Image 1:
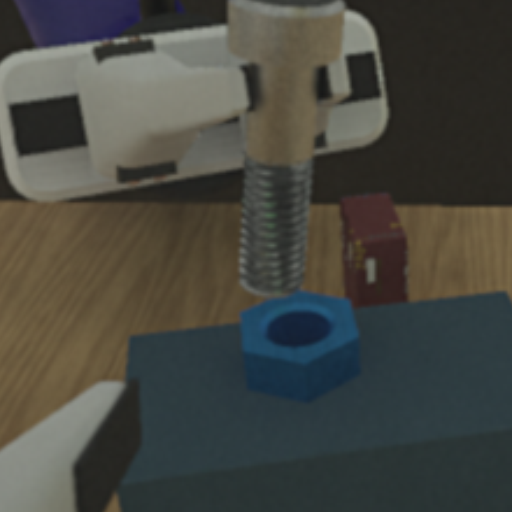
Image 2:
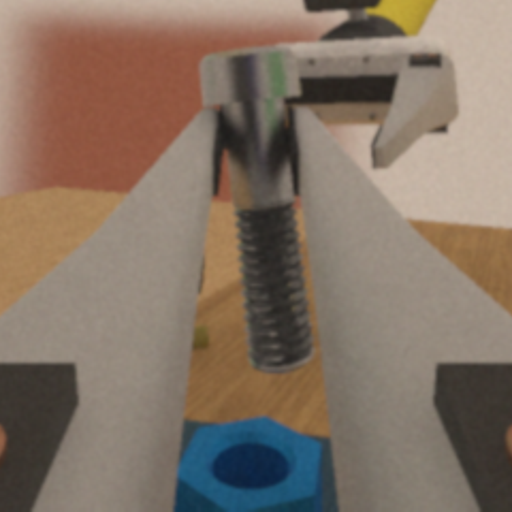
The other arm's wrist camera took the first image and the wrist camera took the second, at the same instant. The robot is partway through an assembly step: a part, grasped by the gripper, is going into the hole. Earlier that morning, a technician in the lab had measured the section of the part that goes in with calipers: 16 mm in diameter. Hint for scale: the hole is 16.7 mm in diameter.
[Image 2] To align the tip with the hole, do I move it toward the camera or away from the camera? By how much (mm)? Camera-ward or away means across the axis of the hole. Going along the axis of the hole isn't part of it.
toward, 5.0 mm
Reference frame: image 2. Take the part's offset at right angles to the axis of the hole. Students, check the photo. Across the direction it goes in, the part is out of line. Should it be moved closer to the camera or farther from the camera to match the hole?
Closer
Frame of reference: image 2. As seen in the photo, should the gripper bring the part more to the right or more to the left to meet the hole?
It should bring it more to the left.
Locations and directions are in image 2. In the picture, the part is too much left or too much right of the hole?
Too much right
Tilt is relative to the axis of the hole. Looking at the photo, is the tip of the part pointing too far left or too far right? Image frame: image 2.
It's pointing too far right.
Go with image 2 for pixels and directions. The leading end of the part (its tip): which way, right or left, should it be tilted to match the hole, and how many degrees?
Left, 7°
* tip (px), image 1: [271, 282]
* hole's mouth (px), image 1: [298, 324]
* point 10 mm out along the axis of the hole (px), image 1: [295, 291]
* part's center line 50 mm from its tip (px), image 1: [282, 87]
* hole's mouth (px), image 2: [250, 458]
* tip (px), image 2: [282, 357]
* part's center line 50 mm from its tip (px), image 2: [256, 136]
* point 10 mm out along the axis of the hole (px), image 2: [251, 406]
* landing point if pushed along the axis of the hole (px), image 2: [282, 444]
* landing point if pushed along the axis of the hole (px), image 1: [277, 341]
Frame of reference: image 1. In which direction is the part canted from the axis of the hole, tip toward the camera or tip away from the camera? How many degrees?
toward, 2 degrees
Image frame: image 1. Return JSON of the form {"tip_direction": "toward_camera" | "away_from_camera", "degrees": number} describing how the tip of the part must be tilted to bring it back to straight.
{"tip_direction": "away_from_camera", "degrees": 2}
